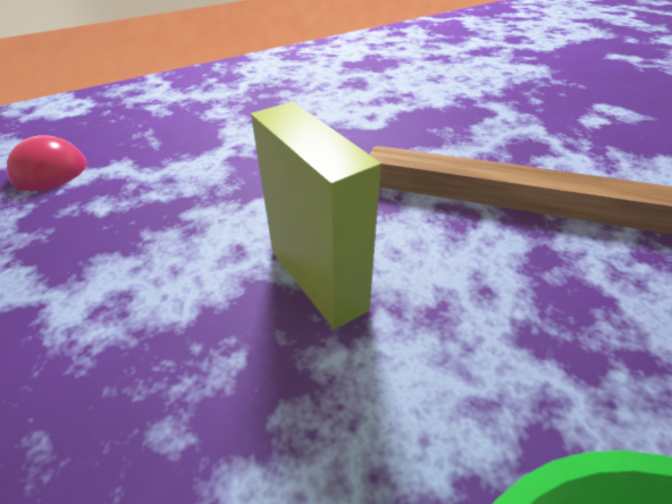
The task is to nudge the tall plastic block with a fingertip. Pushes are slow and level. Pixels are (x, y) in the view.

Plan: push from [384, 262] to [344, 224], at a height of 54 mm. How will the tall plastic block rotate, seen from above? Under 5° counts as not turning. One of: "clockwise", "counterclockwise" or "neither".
neither
